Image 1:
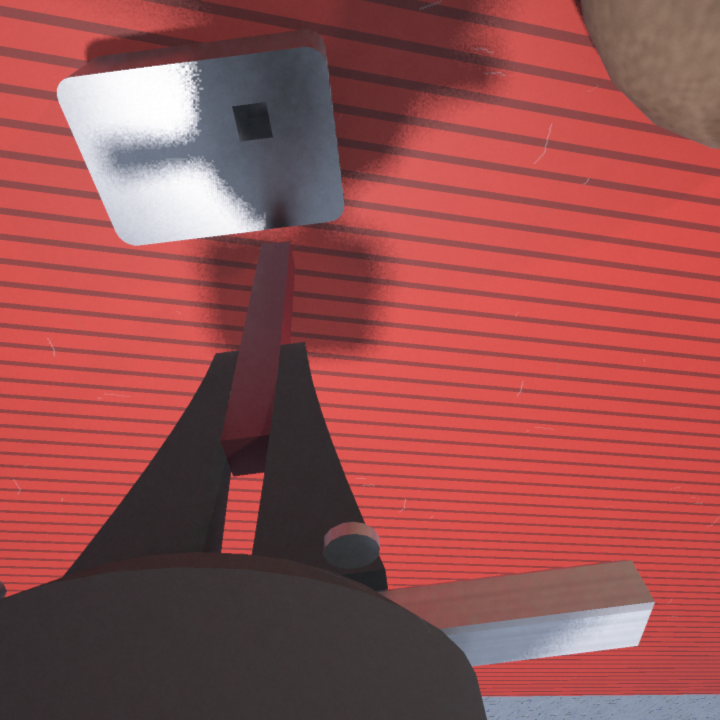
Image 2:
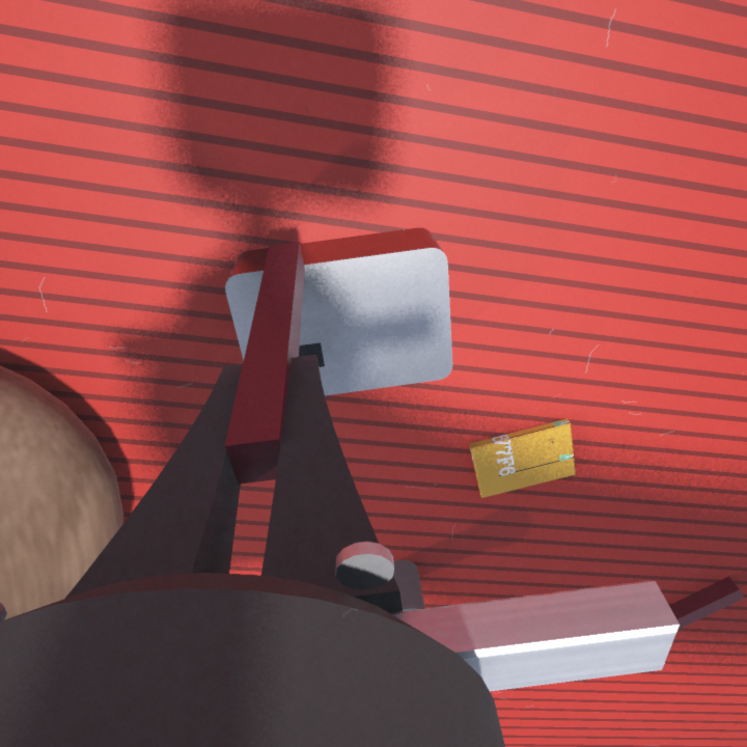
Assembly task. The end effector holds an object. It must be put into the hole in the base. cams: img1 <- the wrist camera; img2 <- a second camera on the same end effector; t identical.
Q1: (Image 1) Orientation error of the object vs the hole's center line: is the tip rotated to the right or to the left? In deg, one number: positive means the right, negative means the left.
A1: 1
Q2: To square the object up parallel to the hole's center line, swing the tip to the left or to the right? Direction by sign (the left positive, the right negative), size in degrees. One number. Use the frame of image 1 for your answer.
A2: 1
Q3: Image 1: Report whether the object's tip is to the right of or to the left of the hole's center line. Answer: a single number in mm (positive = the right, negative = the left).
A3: 12.6
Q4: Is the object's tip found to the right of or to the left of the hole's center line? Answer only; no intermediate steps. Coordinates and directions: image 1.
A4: Right
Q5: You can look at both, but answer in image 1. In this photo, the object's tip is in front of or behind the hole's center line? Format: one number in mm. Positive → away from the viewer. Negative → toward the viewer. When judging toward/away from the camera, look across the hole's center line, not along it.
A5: 32.8
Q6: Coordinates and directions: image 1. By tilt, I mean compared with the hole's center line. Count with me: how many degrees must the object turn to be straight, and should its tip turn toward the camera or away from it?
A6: 6 degrees, toward the camera.
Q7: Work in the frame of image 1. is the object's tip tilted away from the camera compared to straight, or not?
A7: yes
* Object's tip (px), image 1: (278, 256)
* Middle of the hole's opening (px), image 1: (252, 122)
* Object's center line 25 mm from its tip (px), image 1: (273, 296)
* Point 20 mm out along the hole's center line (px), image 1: (245, 148)
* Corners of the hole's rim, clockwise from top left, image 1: (231, 106), (265, 101), (273, 137), (240, 141)
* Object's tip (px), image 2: (287, 257)
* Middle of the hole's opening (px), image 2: (309, 356)
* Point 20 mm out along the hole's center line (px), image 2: (307, 387)
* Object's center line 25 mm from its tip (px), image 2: (281, 298)
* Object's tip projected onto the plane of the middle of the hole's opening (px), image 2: (288, 250)
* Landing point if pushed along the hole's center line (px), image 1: (279, 243)
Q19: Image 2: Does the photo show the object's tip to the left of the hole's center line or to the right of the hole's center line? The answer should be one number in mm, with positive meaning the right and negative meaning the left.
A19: -9.6
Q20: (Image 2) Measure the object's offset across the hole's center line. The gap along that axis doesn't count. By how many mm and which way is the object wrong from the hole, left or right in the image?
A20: 9.6 mm left
